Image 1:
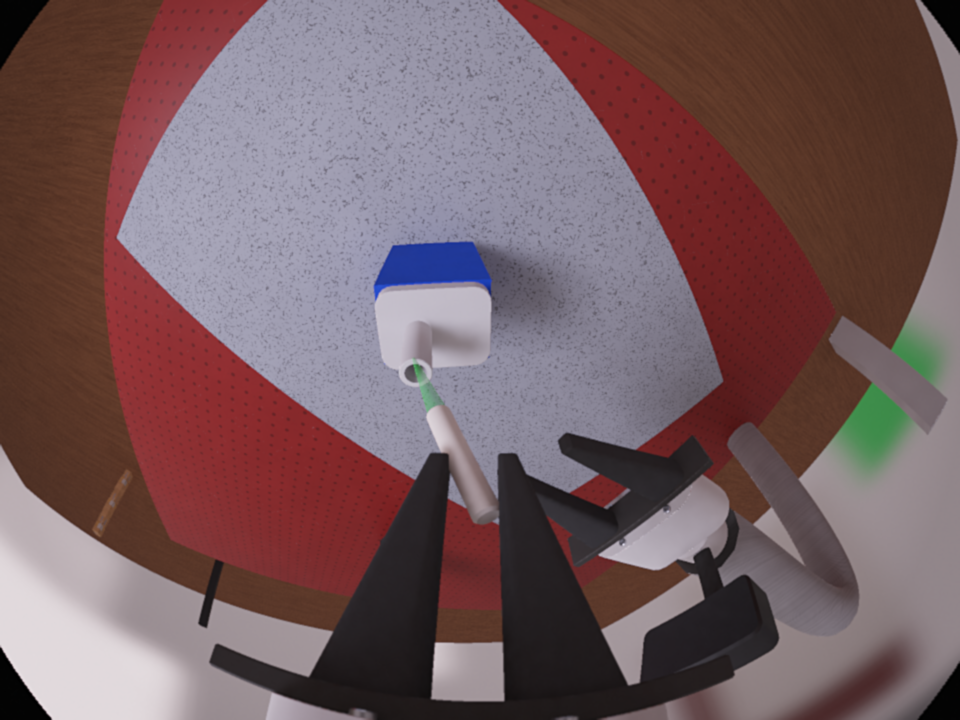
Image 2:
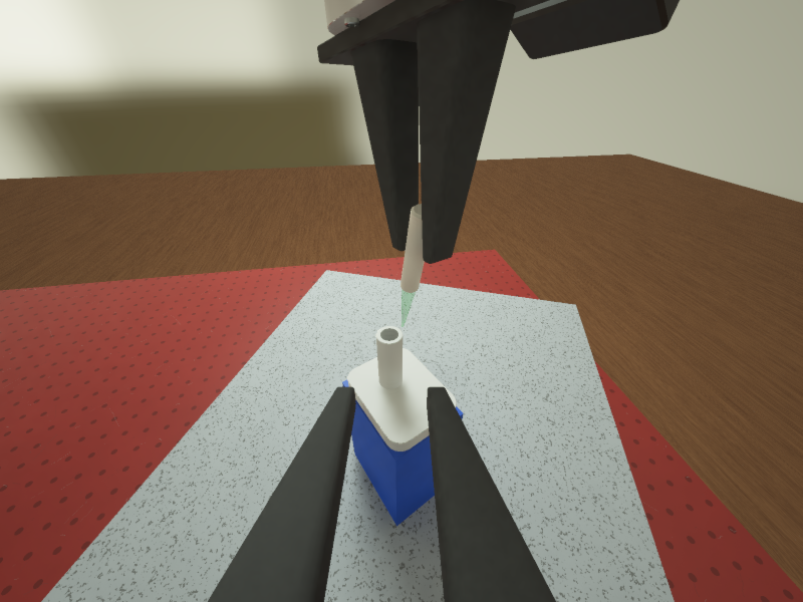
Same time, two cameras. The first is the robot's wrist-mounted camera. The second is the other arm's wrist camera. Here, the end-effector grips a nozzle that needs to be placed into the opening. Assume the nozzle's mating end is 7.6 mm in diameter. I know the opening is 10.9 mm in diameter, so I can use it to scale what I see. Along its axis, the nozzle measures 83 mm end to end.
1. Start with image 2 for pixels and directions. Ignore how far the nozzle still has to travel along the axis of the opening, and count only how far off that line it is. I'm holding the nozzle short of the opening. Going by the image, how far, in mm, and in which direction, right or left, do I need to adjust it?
8 mm, left

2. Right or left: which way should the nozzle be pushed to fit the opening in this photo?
It should be pushed to the left.

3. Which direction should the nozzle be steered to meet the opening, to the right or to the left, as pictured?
It should be steered to the left.

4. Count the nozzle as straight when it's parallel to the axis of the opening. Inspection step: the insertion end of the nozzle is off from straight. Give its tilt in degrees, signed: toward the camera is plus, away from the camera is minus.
-16°

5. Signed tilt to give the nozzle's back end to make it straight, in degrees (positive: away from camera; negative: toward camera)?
+16°

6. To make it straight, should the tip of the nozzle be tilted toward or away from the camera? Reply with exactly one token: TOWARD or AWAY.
TOWARD

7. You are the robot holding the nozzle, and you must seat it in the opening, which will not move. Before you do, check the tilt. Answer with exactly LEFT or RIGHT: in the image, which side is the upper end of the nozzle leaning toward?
RIGHT

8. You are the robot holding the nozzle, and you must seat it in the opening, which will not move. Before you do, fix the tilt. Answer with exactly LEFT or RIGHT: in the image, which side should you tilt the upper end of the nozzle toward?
LEFT

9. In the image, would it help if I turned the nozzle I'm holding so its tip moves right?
Yes

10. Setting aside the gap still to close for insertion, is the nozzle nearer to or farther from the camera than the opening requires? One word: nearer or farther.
farther

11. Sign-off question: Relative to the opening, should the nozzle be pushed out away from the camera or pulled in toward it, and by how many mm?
In toward the camera, 5 mm

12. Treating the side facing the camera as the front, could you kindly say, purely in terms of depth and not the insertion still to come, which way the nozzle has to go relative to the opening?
Toward the front
